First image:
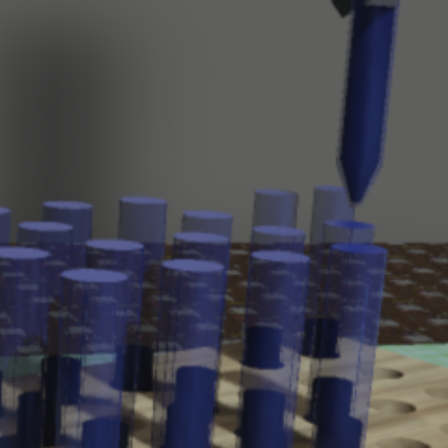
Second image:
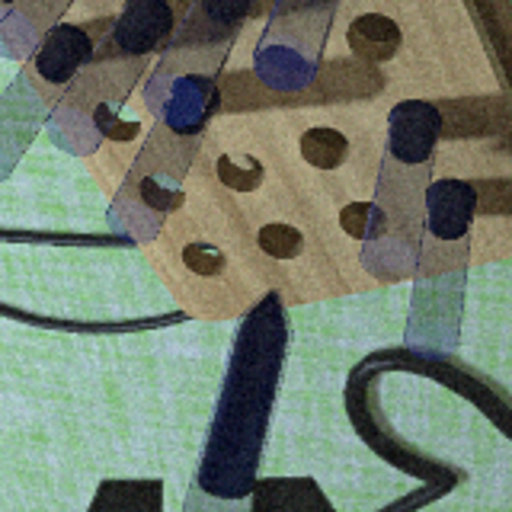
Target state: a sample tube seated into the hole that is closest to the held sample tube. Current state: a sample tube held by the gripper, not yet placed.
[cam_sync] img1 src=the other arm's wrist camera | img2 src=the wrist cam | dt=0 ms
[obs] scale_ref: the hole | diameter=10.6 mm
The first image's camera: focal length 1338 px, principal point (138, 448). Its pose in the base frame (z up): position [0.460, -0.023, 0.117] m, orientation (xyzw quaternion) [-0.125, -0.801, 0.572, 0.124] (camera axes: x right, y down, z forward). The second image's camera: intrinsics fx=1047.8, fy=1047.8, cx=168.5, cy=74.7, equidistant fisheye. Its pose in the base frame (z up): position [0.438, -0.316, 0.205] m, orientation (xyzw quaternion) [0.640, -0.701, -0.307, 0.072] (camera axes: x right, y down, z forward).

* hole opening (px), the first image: (323, 384)
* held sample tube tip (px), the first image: (354, 206)
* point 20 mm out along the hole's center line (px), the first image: (332, 295)
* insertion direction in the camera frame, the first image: [-0.06, 0.95, 0.31]
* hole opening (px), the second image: (324, 148)
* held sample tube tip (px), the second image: (273, 292)
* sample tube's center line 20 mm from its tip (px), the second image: (251, 380)
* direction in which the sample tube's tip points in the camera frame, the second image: [0.25, -0.54, 0.81]
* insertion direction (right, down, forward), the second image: [0.29, -0.52, 0.80]
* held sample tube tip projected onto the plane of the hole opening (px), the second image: (316, 156)
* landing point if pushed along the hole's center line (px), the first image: (335, 385)
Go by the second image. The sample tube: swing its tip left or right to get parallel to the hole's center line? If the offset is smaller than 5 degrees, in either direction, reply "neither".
neither
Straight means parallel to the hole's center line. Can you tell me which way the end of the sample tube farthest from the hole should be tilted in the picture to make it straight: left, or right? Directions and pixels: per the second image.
Left
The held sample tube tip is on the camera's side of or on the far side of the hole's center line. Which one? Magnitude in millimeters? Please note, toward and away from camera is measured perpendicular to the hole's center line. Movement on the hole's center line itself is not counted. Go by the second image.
3 mm to the far side
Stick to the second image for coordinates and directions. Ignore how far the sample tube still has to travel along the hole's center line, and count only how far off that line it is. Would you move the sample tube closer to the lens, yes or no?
Yes
